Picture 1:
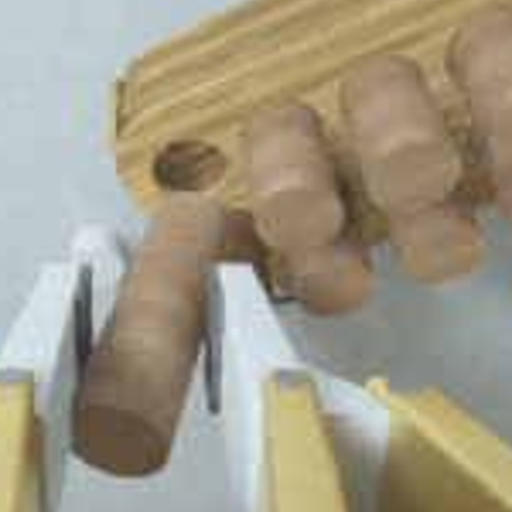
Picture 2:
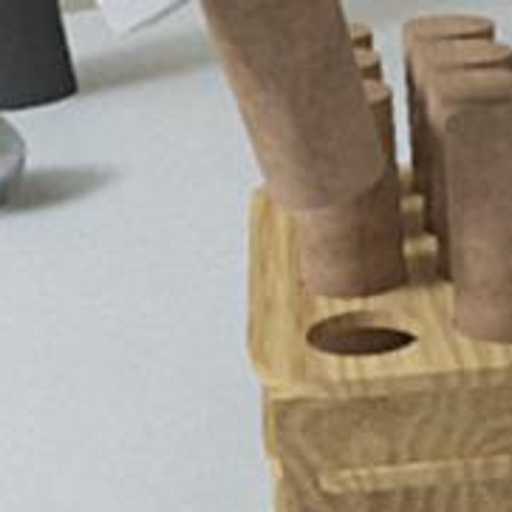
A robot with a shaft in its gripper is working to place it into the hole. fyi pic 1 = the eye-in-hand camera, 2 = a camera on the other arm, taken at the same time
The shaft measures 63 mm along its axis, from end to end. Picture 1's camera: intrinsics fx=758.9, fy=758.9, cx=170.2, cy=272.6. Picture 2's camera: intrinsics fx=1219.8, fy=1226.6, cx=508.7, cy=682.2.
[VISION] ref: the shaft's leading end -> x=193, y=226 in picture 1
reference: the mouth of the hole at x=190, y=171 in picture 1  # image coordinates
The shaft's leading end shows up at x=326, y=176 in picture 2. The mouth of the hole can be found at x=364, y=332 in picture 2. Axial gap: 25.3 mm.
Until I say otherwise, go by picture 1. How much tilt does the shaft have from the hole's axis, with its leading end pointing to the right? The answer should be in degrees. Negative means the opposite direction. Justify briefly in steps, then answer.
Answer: Leading end at x=193, y=226
50 mm back along its center line: x=134, y=386
If it were straight, that would be at x=202, y=408
The difference has a component of 66.1 px to the left
At about 5.46 px/mm, that's 66.1 / 5.46 = 12.1 mm
Its rear end leans asin(12.1 / 50) = 14° that way, so its leading end points to the right
Answer: 14
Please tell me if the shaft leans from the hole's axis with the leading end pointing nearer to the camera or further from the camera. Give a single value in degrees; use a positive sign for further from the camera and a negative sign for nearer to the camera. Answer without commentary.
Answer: 6
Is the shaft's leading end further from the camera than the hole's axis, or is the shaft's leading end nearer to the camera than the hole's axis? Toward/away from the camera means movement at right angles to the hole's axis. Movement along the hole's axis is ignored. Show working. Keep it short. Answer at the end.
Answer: Picture 1: leading end at x=193, y=226, hole at x=190, y=171
Picture 2: leading end at x=326, y=176, hole at x=364, y=332
Let g be the gap along the axis, d the offset away from picture 1's camera, and s the offset to the right in picture 1
s ≈ 0.1 mm
In picture 1 it looks 12.7 mm out along the axis: 0.62 g + 0.79 d = 12.7
In picture 2 it looks 24.0 mm out along the axis: 0.92 g - 0.14 d + 0.35 s = 24.0
Solving: g = 25.5 mm, d = -3.9 mm
Answer: nearer
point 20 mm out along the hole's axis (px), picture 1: x=192, y=223
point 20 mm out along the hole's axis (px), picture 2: x=352, y=212
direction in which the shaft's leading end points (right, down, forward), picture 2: [0.19, 0.62, 0.76]
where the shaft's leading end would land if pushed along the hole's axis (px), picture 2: x=343, y=330
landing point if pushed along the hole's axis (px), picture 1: x=190, y=159
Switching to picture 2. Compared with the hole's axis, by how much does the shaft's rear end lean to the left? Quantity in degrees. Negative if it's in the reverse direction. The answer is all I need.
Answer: 11
